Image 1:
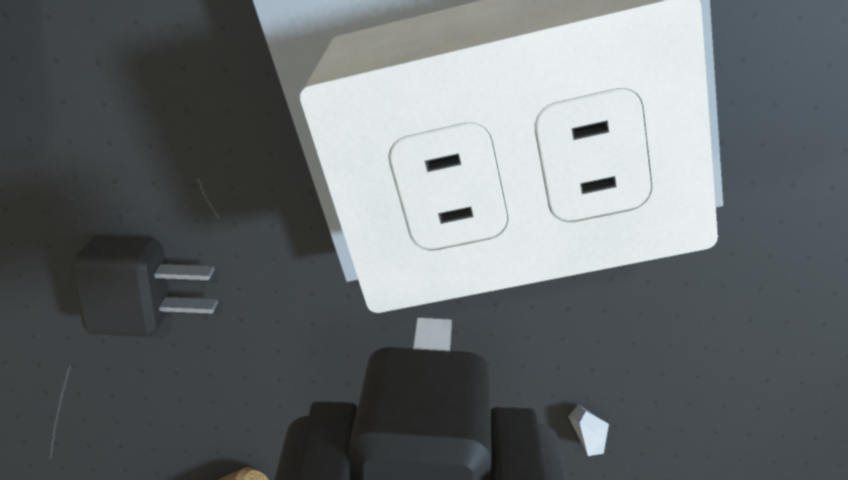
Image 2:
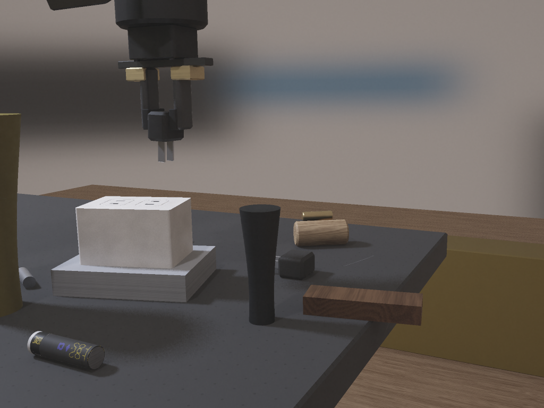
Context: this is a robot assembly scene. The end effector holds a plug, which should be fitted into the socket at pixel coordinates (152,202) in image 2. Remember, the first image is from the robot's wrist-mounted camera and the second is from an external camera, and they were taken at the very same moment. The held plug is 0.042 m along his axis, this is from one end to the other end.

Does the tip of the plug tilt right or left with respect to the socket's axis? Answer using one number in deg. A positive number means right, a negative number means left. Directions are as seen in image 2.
-3
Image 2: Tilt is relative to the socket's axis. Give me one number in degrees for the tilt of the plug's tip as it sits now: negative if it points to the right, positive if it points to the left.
+3°
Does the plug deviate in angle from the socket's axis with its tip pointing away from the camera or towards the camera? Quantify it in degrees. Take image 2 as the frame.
Away, 1°
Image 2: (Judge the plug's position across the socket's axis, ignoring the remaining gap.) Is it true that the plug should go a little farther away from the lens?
No
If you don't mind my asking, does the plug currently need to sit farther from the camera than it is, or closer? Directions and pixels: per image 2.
closer
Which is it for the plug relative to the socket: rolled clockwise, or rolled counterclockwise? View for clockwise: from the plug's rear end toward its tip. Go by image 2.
Clockwise
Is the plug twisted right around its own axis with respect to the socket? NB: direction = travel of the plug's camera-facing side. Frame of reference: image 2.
No
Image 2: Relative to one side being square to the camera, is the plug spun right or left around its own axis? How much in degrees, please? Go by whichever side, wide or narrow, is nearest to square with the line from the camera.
Hard to tell from this view: somewhere between 44° left and 16° left. I'd look again from closer, or from another side.
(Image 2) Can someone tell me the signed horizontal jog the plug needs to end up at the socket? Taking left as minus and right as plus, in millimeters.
-13 mm
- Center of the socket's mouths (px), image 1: (449, 189)
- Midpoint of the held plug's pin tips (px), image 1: (433, 348)
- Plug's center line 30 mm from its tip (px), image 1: (422, 464)
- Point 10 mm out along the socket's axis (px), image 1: (450, 208)
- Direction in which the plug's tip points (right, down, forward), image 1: [0.08, -0.47, 0.88]
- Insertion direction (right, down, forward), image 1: [0.03, -0.46, 0.89]
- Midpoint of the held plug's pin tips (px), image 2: (166, 161)
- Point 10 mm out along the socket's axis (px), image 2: (151, 191)
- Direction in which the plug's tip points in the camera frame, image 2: [-0.04, 0.98, 0.20]
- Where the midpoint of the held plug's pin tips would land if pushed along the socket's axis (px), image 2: (168, 199)
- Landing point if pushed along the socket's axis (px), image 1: (434, 264)
